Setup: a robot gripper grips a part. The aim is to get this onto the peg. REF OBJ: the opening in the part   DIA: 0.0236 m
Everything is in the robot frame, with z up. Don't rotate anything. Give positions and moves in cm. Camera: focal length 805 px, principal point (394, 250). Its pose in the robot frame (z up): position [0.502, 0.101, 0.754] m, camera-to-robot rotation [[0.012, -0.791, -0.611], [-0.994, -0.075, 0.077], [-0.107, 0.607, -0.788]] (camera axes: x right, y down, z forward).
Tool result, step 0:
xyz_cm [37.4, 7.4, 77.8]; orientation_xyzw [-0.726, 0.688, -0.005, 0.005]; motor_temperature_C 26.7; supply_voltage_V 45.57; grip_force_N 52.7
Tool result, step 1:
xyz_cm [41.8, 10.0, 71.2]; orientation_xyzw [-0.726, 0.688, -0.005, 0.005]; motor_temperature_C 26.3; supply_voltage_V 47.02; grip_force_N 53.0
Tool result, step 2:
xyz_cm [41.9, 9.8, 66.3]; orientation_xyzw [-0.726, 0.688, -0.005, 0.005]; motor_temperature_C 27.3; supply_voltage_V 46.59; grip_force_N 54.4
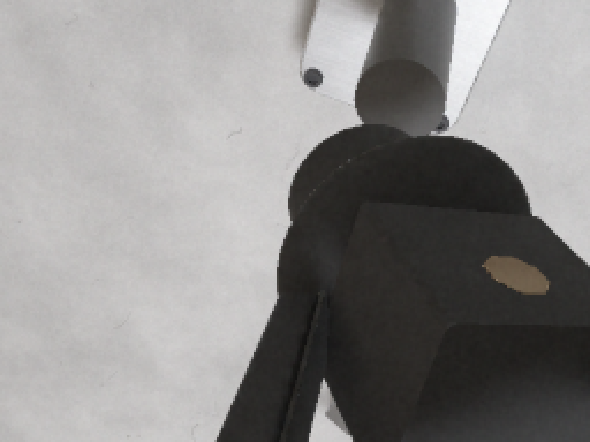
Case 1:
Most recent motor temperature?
27.3 C

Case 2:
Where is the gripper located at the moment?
[41.9, 9.8, 66.3]

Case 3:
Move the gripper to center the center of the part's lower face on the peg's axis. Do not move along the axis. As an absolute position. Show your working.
Now at [41.9, 9.8, 66.3]
Move by [-0.2, -0.3, 0.0]
x: 41.9 - 0.2 = 41.7
y: 9.8 - 0.3 = 9.5
z: 66.3 + 0.0 = 66.3
So: [41.7, 9.5, 66.3]

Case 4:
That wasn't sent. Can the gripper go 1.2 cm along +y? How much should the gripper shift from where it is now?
[0.0, 1.2, 0.0]

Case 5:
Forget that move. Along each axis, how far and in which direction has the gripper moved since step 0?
[4.5, 2.4, -11.5]
